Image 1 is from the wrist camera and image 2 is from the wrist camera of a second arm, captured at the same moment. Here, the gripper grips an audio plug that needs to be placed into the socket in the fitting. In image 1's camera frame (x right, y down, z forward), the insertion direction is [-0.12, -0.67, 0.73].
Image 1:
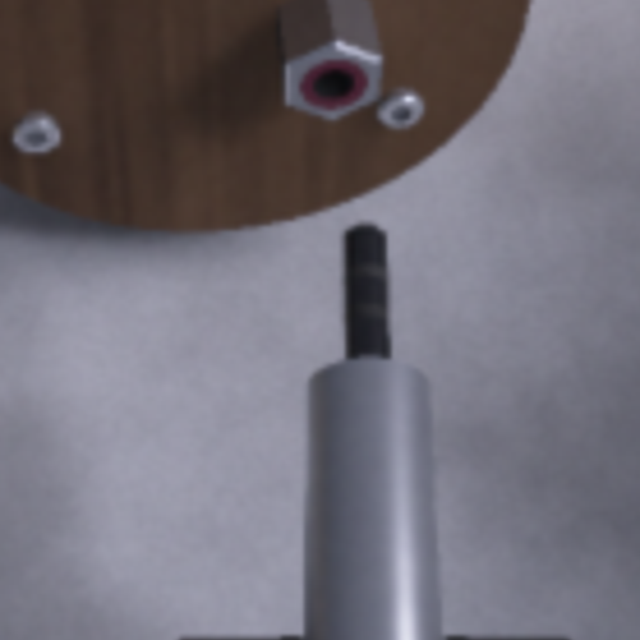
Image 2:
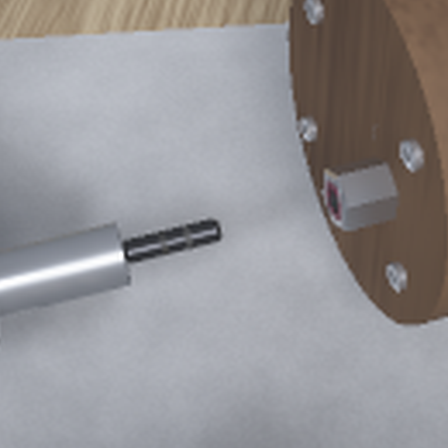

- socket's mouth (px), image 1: (334, 84)
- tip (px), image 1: (365, 231)
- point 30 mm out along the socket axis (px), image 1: (383, 365)
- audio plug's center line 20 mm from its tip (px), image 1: (369, 464)
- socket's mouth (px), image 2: (333, 200)
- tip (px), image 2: (220, 229)
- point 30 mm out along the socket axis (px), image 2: (134, 252)
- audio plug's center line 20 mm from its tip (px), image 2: (82, 263)
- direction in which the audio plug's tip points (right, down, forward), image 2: [0.97, -0.24, 0.02]
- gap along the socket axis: 17.4 mm
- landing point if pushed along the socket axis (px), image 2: (334, 199)
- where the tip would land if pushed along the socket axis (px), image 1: (337, 80)

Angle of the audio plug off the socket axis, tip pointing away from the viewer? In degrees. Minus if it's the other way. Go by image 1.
-6

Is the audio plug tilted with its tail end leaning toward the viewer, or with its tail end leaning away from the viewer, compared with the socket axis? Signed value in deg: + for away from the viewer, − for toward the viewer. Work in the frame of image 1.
6
